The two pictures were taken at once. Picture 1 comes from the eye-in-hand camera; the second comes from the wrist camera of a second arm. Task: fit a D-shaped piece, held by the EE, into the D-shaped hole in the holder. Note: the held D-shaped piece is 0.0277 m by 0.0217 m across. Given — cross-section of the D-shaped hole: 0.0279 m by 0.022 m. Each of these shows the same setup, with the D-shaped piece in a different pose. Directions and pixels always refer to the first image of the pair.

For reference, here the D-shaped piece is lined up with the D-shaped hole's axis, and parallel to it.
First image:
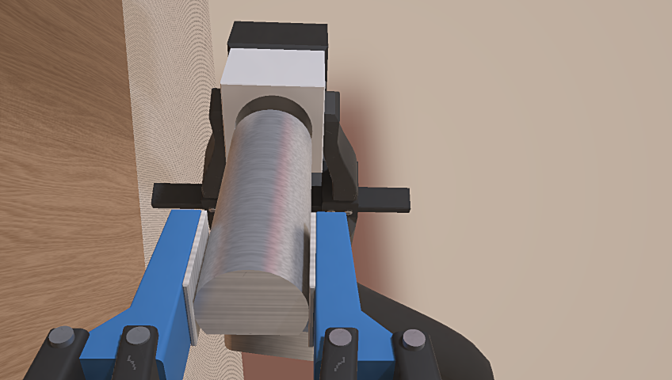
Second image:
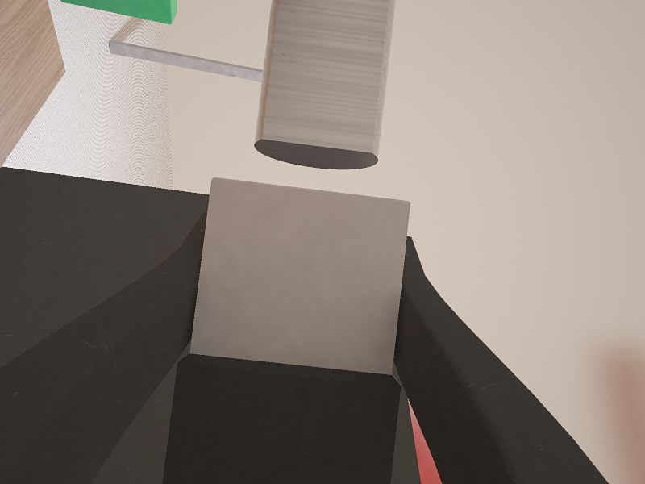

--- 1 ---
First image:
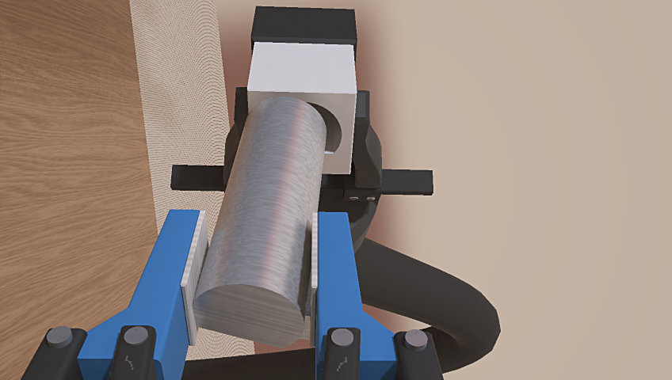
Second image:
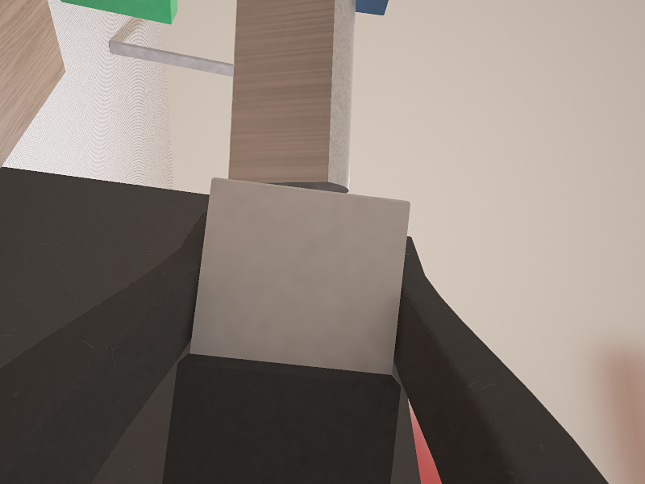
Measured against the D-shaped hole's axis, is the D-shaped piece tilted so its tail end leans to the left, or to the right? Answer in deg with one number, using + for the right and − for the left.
-4

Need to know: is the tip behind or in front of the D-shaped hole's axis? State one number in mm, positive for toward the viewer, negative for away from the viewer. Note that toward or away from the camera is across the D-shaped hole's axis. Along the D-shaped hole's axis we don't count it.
3.5

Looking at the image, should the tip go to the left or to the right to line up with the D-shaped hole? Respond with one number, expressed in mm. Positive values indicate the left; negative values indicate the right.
-5.5

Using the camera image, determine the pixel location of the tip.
(286, 130)

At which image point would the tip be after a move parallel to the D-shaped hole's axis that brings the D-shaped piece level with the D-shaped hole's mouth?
(286, 126)

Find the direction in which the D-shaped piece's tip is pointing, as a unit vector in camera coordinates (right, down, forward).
[0.06, -0.66, 0.74]

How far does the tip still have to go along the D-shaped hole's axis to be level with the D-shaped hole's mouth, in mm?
2.7 mm
